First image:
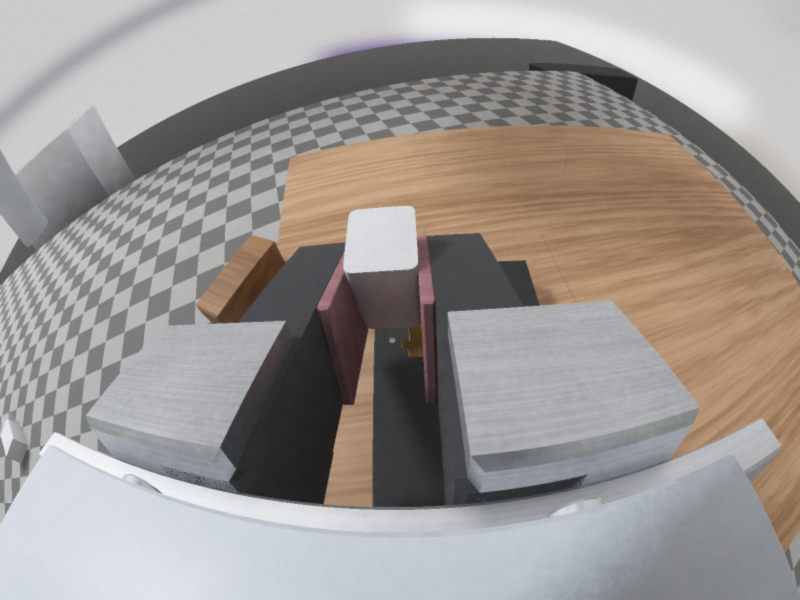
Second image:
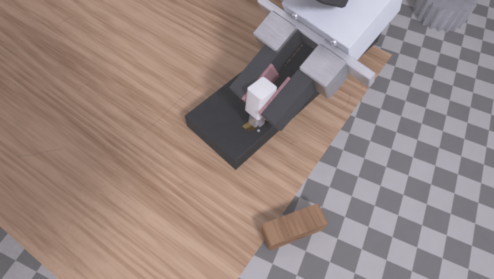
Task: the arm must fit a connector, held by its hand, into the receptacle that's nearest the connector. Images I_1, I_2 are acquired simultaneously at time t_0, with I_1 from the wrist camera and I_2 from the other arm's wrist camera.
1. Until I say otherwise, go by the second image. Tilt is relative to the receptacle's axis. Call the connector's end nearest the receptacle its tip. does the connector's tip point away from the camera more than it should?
no

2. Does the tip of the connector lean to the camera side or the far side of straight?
It leans to the camera side, by 3°.

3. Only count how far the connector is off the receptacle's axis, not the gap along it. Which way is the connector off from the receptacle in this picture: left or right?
right

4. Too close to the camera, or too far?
Too close.

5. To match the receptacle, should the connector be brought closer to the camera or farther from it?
Farther

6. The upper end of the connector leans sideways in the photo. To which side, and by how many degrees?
Right, 3°
